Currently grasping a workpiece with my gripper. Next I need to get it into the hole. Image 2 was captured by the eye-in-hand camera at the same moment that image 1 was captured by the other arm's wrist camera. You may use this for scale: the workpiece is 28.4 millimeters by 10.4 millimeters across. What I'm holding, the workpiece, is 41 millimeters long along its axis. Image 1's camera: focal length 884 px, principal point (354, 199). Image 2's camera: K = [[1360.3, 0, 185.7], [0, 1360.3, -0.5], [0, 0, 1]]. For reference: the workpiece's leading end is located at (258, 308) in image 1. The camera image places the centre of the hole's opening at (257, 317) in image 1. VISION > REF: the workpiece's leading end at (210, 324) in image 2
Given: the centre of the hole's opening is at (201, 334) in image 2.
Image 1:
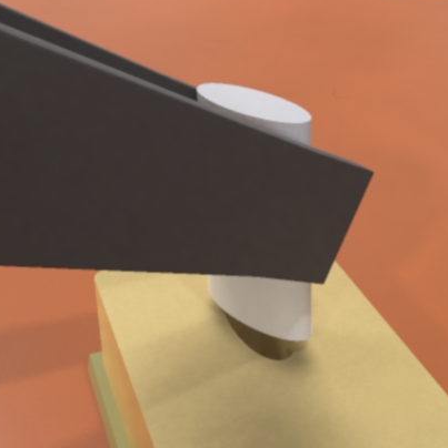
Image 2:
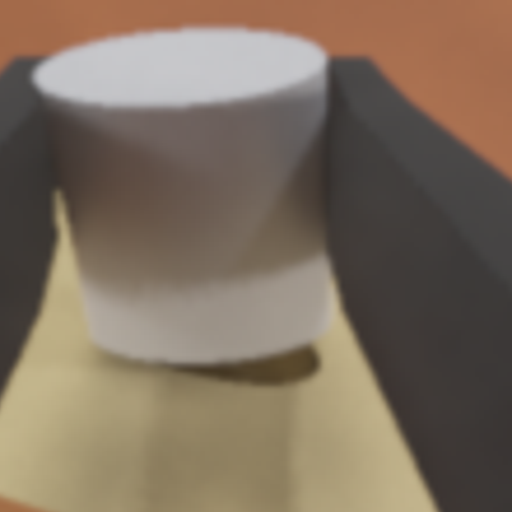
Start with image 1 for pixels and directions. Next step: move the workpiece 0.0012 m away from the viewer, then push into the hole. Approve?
Not yet. Swing the workpiece's rear end 3° toward the viewer, pivoting on its leading end. Roll it 20° clockwise, as seen from its rear end. Then make that move, and guide it straight in.
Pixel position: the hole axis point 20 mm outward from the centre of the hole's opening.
(255, 225)
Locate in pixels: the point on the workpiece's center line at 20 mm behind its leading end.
(255, 213)
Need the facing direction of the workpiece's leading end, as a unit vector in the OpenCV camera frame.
[-0.02, 0.92, 0.40]
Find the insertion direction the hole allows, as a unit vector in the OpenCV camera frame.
[-0.04, 0.90, 0.44]
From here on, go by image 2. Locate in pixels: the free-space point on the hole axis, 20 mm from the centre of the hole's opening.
(195, 224)
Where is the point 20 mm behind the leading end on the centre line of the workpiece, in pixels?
(196, 209)
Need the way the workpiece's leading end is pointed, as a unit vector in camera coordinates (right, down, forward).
[0.08, 0.76, 0.64]
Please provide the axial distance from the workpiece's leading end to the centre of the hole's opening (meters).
0.0027
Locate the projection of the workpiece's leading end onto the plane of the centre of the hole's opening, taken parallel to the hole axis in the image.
(210, 338)
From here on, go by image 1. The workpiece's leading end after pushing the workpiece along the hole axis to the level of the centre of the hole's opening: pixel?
(258, 320)
